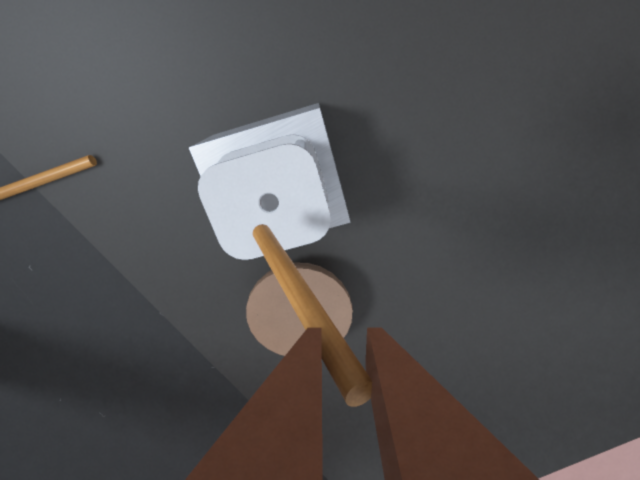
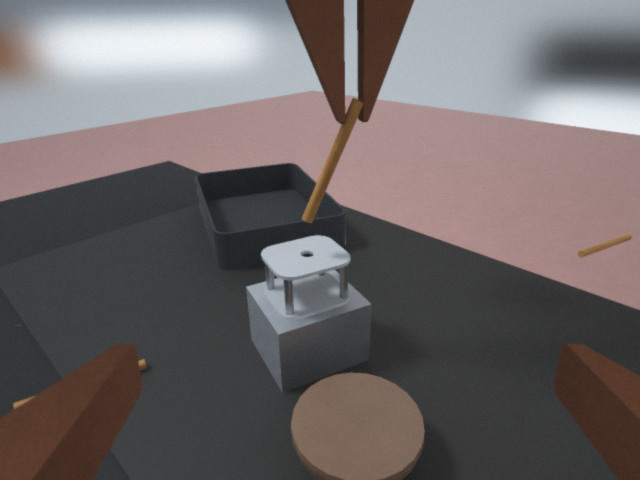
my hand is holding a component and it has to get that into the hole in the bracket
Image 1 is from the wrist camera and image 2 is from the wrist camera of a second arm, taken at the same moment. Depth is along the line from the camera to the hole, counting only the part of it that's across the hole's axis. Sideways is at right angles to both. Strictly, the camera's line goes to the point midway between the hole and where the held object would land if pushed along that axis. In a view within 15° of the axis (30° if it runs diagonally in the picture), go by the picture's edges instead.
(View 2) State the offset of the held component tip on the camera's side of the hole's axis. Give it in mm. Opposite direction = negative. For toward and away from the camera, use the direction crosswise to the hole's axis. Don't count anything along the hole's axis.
3.1

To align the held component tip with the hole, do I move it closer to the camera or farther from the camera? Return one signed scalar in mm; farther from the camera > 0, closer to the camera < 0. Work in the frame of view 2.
3.1

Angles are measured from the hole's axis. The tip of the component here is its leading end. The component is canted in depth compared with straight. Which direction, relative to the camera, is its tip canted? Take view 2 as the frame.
Away from the camera

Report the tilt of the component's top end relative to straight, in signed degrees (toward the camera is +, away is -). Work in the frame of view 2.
+2°

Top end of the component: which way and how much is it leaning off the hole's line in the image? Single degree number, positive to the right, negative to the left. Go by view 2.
23°
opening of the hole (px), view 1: (269, 203)
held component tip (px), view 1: (261, 232)
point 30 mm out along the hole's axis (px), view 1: (258, 231)
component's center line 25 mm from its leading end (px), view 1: (284, 270)
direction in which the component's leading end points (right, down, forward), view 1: [-0.39, -0.44, 0.81]
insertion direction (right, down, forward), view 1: [-0.01, -0.39, 0.92]
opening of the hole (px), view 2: (307, 253)
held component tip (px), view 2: (307, 220)
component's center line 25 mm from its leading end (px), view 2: (323, 180)
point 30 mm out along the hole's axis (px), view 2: (306, 206)
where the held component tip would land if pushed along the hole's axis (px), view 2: (308, 256)
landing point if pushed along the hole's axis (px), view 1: (269, 210)

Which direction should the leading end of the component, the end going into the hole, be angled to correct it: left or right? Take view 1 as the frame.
right

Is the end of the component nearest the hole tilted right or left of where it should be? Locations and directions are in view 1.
left
